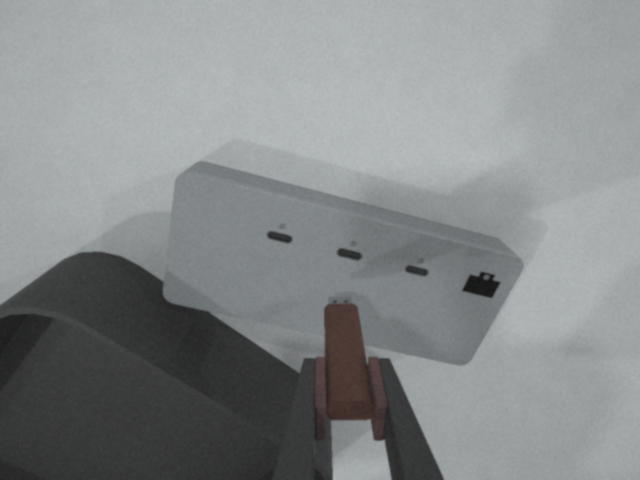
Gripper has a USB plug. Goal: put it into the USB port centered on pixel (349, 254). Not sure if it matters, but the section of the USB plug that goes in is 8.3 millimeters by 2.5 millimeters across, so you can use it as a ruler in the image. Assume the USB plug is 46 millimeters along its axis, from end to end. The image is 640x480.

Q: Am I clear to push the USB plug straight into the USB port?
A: Not yet. Turn the USB plug 15° clockwise, as seen from its tail end. Shift the USB plug 5 mm right and 12 mm toward the camera. Then slide it straight in.

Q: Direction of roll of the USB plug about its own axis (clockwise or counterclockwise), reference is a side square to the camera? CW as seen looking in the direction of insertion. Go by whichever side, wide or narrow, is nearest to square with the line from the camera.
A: clockwise
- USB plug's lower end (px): (339, 299)
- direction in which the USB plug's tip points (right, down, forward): [0.00, -0.41, 0.91]

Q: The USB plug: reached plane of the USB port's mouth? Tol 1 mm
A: no
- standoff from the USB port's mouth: 9 mm
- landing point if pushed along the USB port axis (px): (338, 285)
